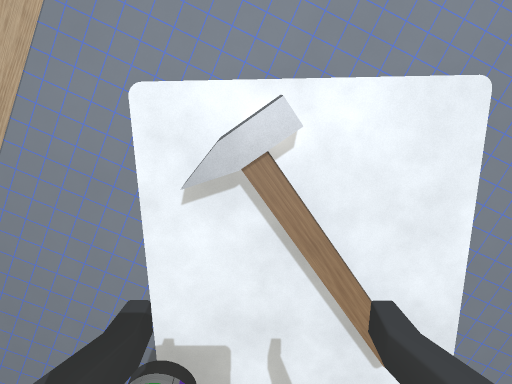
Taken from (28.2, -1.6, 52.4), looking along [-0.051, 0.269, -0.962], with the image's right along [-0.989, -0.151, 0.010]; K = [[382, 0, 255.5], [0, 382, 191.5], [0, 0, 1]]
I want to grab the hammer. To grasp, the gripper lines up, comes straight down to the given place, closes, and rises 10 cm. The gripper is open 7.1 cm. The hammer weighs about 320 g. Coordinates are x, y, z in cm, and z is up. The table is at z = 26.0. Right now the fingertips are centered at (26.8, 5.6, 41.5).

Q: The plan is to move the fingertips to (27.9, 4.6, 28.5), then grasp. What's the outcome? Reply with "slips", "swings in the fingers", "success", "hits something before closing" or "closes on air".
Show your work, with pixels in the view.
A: Open fingertips: (187, 182) and (297, 182)
Their height above the table: 2.5 cm
Way in: clear.
Between the pads: nothing. They close 0.3 cm short of it.
Answer: closes on air

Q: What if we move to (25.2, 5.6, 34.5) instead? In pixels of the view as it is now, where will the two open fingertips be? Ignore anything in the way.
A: (219, 238) and (359, 239)

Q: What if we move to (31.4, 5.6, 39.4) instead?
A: (45, 267) and (235, 268)

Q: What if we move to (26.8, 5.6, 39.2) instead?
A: (167, 280) and (351, 281)

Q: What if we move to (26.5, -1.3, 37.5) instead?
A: (202, 98) and (388, 100)

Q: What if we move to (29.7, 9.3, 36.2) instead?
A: (114, 311) and (261, 311)

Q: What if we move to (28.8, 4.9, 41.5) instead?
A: (92, 289) and (315, 290)

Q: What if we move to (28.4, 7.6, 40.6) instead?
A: (110, 343) and (306, 343)
